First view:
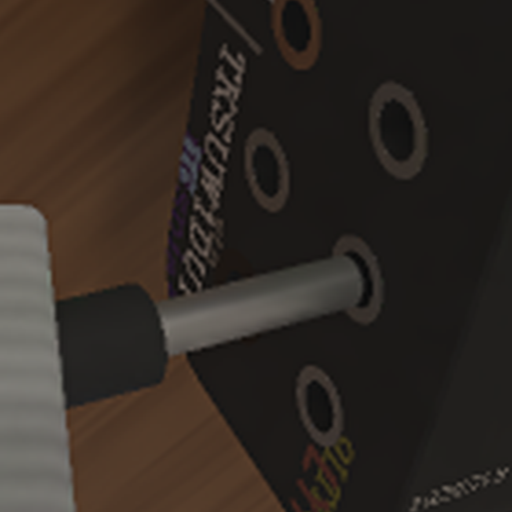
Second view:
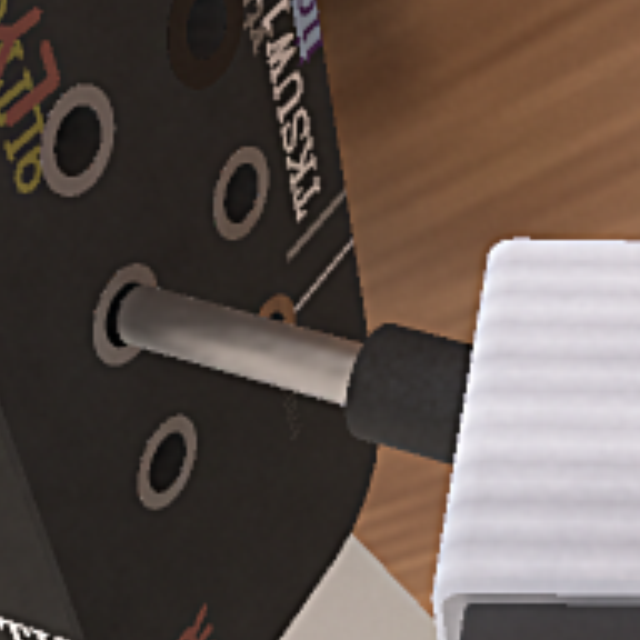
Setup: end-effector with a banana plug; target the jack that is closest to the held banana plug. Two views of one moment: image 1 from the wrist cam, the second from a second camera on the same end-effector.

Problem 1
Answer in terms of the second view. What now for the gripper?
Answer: It's lined up and straight, so slide it straight in.
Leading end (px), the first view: (353, 279)
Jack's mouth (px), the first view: (356, 279)
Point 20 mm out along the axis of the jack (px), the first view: (120, 340)
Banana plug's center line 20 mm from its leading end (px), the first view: (117, 340)
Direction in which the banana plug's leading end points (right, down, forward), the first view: [0.94, -0.21, 0.26]
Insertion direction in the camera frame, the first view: [0.94, -0.20, 0.26]
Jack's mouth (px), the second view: (126, 314)
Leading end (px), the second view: (129, 312)
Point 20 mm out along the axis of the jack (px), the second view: (401, 390)
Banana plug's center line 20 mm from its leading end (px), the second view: (404, 388)
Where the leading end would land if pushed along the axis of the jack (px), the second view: (127, 311)
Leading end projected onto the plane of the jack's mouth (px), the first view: (355, 278)
